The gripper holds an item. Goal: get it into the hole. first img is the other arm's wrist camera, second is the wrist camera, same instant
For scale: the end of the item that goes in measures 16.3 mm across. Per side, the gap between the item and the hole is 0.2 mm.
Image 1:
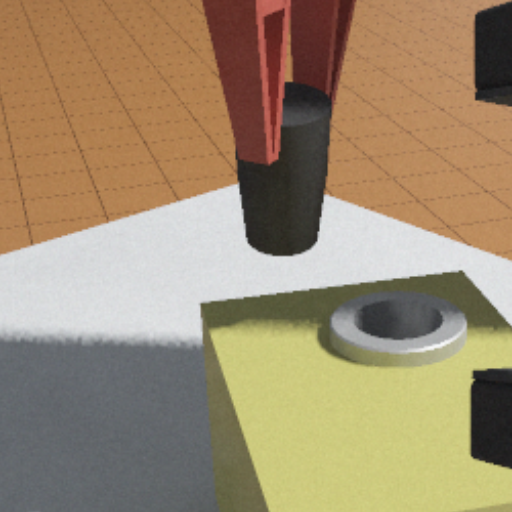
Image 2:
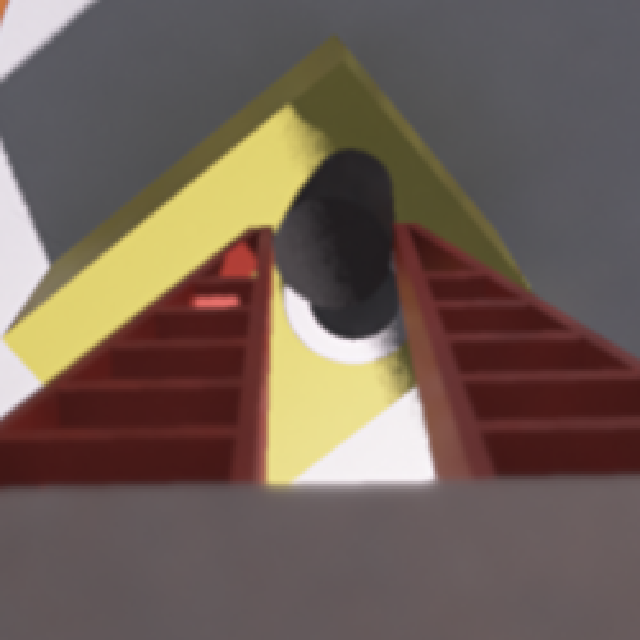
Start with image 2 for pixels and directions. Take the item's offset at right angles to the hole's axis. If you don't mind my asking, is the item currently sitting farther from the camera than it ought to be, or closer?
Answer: closer
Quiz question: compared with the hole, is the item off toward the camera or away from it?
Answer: Toward it
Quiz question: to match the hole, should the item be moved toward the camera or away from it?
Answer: Away from it
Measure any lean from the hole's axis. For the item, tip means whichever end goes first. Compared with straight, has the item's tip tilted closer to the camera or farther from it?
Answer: Closer to the camera.
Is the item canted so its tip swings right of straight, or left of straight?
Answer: Right
